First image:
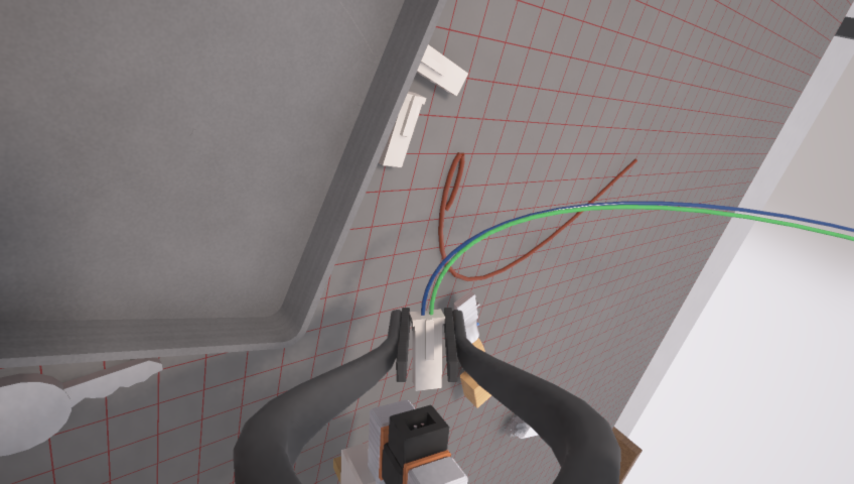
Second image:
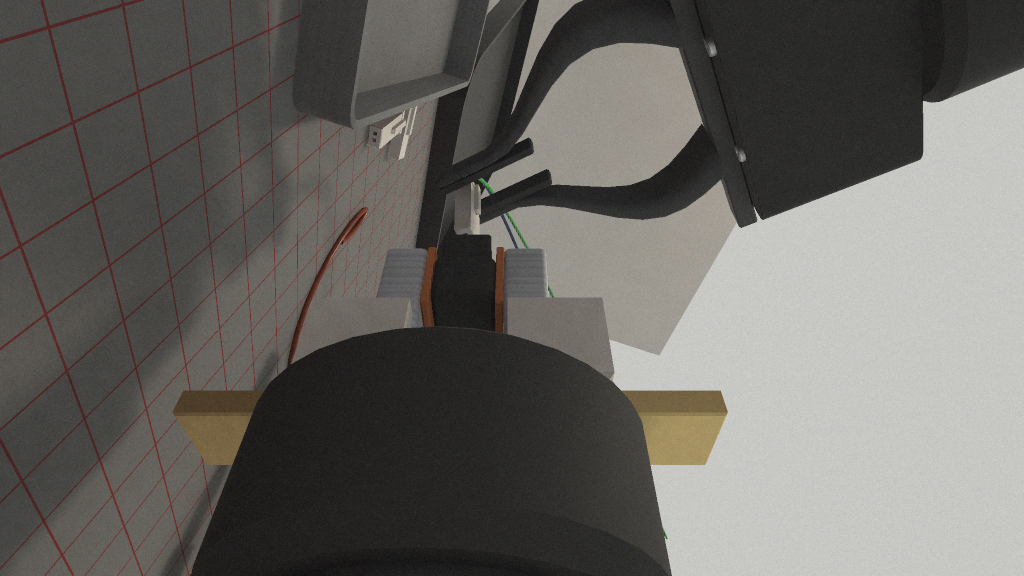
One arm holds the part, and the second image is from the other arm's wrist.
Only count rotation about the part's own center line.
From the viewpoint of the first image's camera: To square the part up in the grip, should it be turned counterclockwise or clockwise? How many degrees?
Clockwise, 12°

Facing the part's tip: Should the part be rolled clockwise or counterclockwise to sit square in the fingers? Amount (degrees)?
Counterclockwise, 12°

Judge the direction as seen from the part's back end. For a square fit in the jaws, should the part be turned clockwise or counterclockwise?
Clockwise
